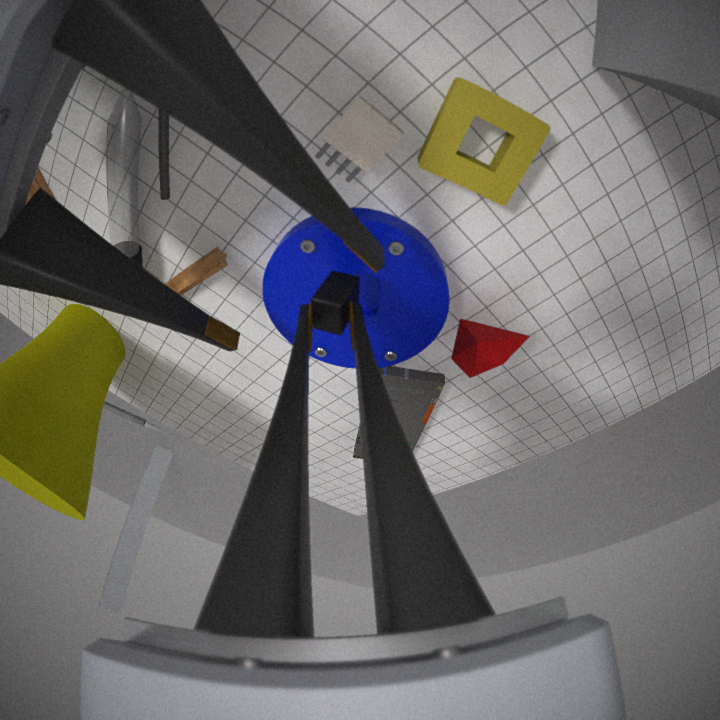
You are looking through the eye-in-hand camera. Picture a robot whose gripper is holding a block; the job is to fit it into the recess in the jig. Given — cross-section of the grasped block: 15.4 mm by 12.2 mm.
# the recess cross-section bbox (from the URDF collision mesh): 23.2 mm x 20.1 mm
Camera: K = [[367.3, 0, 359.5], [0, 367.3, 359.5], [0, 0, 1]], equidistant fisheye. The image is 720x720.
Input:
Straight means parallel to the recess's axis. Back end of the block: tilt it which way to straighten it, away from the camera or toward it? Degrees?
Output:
Toward the camera, 2°
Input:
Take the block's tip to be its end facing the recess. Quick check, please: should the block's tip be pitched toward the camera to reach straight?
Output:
No
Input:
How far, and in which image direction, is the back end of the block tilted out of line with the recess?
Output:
14° to the left
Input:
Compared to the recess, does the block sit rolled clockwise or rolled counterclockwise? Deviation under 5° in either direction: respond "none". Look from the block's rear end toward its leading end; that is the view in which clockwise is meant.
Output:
none
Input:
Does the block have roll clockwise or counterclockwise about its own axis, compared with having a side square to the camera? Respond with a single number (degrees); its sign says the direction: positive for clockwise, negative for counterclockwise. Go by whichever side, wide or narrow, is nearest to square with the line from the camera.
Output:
-26
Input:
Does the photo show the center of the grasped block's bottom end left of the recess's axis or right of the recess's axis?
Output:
left
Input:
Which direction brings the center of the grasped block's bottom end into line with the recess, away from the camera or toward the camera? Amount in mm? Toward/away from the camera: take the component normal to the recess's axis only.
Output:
away, 11.3 mm
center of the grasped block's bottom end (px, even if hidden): (345, 287)
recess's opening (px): (356, 296)
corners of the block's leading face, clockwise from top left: (333, 271), (358, 276), (357, 303), (333, 298)
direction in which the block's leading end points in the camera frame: [0.33, -0.69, 0.65]
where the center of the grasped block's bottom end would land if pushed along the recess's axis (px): (348, 273)
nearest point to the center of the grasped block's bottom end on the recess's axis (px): (353, 310)
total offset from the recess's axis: 12.4 mm
